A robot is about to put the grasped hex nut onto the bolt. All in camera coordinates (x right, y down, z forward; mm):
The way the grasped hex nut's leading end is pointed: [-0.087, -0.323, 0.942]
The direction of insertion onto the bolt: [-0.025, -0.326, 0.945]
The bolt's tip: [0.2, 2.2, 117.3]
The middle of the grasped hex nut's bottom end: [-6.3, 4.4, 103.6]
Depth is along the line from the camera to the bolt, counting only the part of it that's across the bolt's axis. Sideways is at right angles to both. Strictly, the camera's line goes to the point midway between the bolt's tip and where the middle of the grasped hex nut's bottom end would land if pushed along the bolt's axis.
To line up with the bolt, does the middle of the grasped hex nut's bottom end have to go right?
Yes
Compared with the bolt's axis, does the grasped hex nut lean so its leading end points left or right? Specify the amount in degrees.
Left, 4 degrees
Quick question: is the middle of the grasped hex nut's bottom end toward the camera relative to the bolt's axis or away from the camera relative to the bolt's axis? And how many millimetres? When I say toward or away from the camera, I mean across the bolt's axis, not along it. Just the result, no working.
Toward, 2.4 mm
